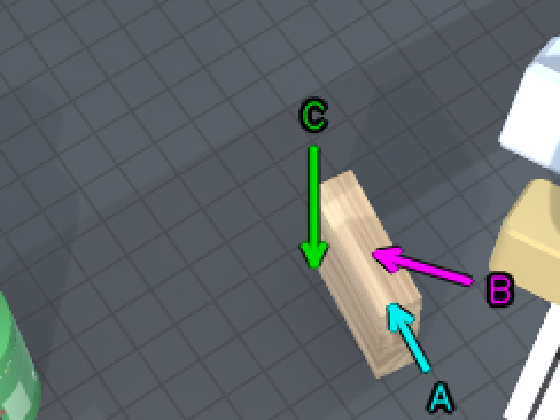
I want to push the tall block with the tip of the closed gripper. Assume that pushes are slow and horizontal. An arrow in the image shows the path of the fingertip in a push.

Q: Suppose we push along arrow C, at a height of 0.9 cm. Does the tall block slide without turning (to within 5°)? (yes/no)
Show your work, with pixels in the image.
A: The push goes from (313, 148) to (314, 263).
In the image, it goes mostly down.
The center of mass is at (364, 277). Projected to the push's height, it's at (363, 301).
The push's line passes left of the center of mass.
Pushing down, left of the center of mass, turns it counterclockwise.
Answer: no
